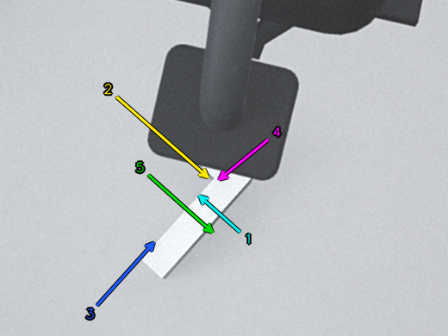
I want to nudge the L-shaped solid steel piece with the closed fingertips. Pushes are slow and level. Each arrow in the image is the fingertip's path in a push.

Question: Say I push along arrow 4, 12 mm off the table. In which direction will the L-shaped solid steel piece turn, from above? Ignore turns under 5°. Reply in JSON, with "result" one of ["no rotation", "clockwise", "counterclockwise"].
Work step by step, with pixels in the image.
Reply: The push goes from (267, 140) to (219, 179).
In the image, it goes mostly left.
The center of mass is at (198, 194).
The push's line passes through the center of mass.
Pushing left, through the center of mass, slides it with almost no turn.
Answer: {"result": "no rotation"}
